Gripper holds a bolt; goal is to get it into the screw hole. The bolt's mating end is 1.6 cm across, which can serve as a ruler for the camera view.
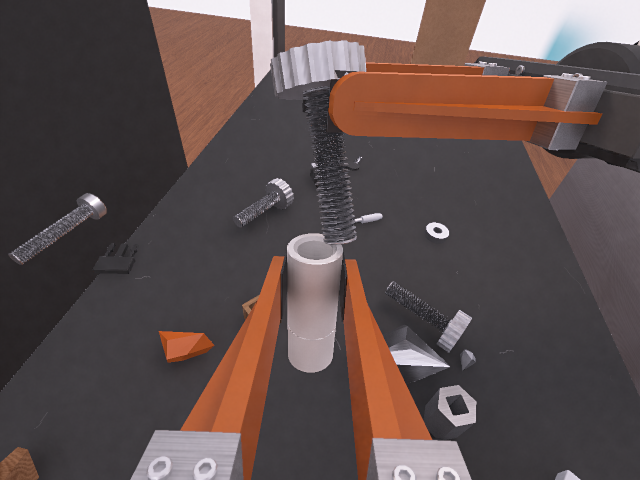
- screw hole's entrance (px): (315, 247)
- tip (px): (340, 240)
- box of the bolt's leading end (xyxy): [324, 236, 356, 244]
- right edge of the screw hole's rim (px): (333, 248)
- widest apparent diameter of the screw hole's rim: 36 px
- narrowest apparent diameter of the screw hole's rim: 20 px
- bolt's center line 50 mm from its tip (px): (325, 126)
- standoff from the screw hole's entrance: 0.27 cm
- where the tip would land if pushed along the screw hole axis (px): (339, 245)
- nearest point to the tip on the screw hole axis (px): (315, 242)
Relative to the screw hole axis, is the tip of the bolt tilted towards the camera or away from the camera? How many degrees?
towards, 17.3 degrees
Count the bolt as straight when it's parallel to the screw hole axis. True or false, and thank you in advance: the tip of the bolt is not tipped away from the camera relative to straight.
True
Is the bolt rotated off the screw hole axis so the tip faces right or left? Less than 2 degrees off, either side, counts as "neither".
right
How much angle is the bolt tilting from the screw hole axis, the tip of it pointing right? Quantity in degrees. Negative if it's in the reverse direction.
11.3
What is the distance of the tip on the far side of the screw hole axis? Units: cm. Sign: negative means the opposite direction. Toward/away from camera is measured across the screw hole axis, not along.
0.32
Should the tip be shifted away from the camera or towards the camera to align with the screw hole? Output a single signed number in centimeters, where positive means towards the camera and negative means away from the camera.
0.32
